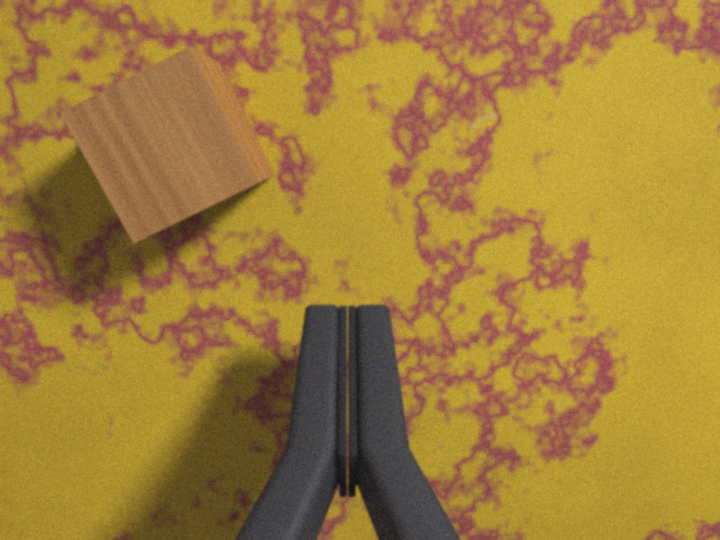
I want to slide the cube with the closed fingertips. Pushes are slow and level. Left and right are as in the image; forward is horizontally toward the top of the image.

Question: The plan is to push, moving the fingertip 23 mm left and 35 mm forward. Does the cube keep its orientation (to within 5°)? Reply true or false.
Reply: false

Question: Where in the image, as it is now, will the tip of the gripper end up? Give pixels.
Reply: (225, 151)

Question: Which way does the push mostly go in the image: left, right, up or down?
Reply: up

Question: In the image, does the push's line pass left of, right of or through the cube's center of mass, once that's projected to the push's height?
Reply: Right of it
